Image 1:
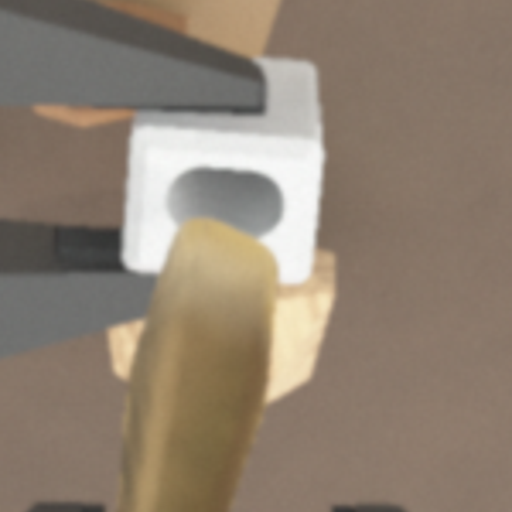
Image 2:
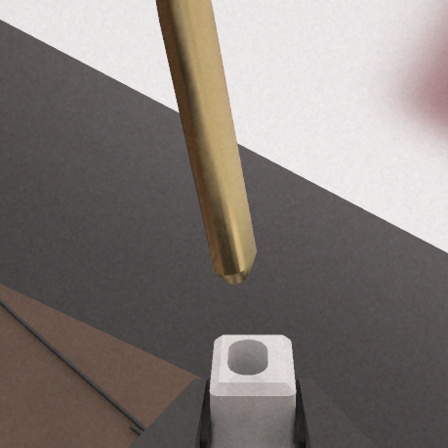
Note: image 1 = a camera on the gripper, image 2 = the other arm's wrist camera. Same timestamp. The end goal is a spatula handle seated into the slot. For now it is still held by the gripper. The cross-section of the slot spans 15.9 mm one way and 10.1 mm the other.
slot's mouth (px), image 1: (225, 203)
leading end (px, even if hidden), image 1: (225, 253)
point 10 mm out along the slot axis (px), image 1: (224, 231)
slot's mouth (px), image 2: (247, 356)
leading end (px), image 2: (238, 274)
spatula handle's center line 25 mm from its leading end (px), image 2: (218, 176)
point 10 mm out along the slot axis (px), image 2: (247, 322)
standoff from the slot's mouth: 23.0 mm
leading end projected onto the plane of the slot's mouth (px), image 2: (239, 356)
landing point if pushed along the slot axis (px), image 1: (227, 188)
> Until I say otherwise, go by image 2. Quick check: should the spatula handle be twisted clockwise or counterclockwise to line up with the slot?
counterclockwise
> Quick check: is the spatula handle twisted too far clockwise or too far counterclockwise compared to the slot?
clockwise
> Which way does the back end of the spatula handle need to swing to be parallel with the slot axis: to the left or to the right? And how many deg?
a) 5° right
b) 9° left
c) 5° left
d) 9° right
d
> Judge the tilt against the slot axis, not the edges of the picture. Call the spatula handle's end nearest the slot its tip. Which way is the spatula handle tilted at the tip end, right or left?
Right
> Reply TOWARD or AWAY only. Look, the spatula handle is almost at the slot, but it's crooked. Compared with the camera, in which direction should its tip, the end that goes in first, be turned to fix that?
TOWARD
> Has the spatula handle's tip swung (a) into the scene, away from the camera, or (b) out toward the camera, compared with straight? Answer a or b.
a
